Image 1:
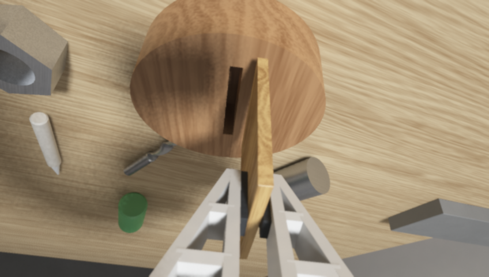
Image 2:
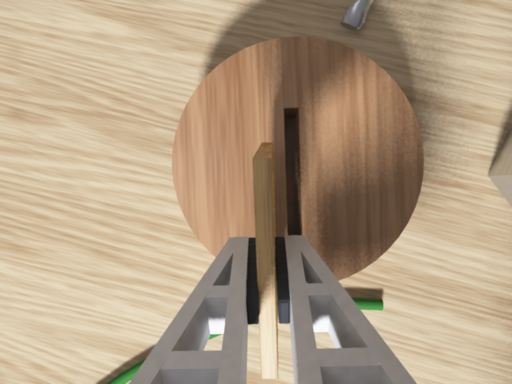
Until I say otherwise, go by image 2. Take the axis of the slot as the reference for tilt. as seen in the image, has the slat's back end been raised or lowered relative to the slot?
it's been lowered.
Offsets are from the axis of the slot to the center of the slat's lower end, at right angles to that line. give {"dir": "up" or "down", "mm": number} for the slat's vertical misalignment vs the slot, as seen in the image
{"dir": "down", "mm": 13}
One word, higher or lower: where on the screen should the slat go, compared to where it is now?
higher
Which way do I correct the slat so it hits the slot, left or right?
right
